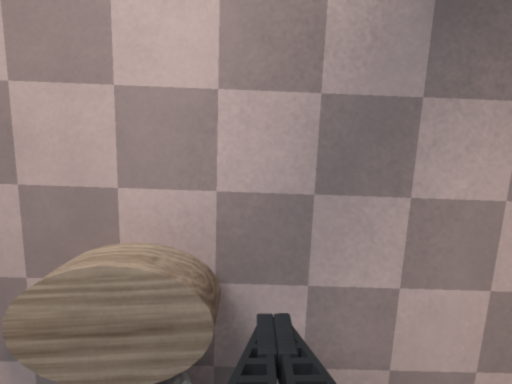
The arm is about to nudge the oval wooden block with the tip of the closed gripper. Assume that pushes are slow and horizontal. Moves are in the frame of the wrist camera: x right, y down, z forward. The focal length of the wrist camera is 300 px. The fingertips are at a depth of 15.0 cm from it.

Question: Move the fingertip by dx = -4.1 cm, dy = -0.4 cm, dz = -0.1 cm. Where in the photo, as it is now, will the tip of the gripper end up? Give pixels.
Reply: (191, 319)

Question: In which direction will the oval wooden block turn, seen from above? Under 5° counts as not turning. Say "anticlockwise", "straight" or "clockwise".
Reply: straight
